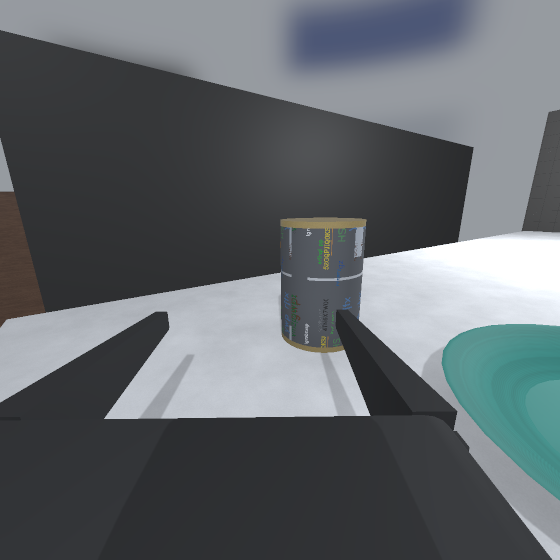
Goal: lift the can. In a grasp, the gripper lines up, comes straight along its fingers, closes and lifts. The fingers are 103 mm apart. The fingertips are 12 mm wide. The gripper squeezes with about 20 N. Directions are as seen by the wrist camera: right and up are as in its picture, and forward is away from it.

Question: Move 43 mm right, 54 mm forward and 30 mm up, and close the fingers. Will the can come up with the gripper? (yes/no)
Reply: no

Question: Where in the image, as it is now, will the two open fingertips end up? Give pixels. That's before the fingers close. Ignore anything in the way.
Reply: [248, 273] and [375, 272]

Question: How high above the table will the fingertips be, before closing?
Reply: 69 mm

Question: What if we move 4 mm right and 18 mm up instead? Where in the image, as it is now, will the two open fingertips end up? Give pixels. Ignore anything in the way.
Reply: [175, 289] and [342, 288]

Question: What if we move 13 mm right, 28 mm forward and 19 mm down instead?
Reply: [203, 340] and [346, 339]
